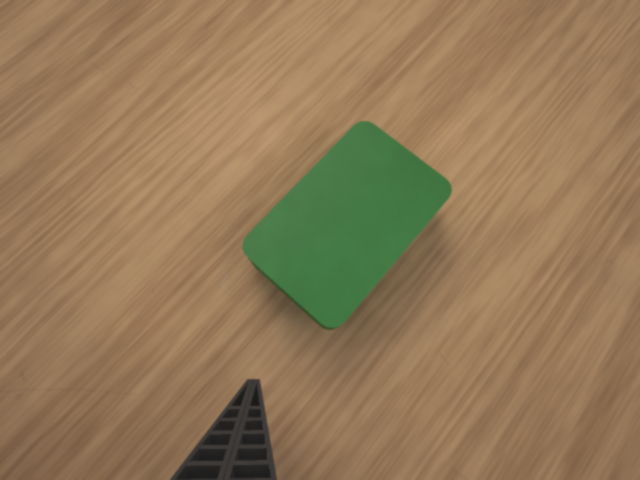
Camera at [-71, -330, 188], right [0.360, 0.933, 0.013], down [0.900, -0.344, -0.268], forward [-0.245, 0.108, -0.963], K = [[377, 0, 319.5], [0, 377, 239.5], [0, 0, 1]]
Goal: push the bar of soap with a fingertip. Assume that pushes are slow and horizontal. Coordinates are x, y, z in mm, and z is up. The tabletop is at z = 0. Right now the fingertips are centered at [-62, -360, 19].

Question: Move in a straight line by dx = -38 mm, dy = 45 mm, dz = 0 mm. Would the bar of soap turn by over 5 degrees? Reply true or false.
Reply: false
